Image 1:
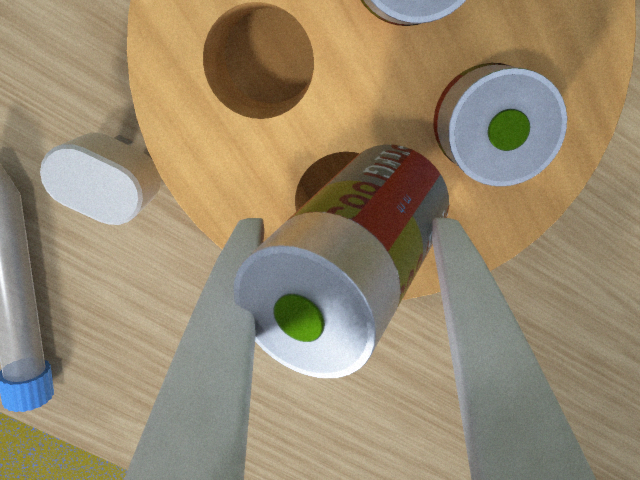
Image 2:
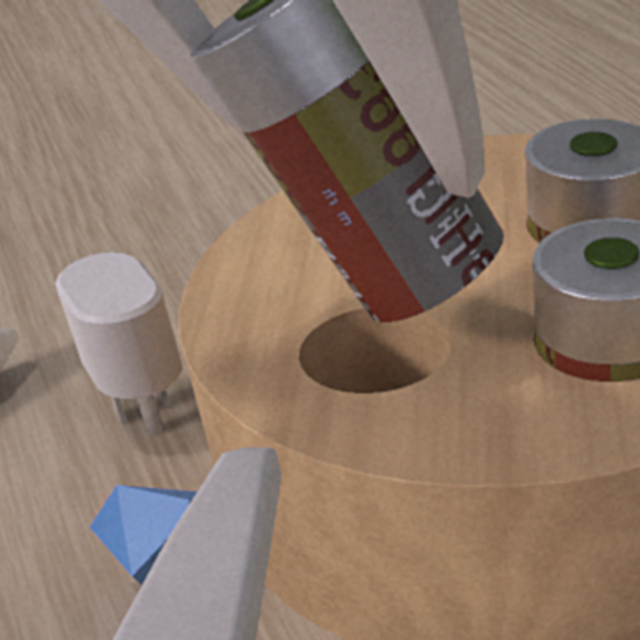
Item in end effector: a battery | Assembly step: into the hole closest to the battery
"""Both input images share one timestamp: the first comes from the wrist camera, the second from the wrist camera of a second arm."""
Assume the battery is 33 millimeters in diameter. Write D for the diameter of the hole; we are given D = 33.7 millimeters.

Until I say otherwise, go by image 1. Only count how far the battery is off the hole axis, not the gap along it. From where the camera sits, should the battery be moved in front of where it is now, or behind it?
behind
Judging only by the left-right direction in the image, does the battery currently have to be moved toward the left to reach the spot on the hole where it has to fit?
Yes
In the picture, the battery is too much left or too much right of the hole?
Too much right
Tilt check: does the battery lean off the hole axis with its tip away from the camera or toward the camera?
toward
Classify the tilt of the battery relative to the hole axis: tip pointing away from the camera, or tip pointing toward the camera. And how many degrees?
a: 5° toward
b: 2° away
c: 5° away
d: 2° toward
d
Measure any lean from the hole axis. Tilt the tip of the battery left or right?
Left
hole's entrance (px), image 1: (345, 201)
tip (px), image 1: (393, 197)
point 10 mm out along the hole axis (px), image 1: (347, 211)
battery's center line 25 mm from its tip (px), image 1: (363, 236)
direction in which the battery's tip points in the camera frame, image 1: [0.42, -0.46, 0.78]
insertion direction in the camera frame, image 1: [0.00, -0.36, 0.93]
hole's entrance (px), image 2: (375, 347)
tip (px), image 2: (436, 273)
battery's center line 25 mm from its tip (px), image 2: (370, 171)
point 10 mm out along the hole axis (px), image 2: (370, 309)
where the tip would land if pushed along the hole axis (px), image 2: (443, 347)
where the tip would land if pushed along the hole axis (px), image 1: (386, 181)
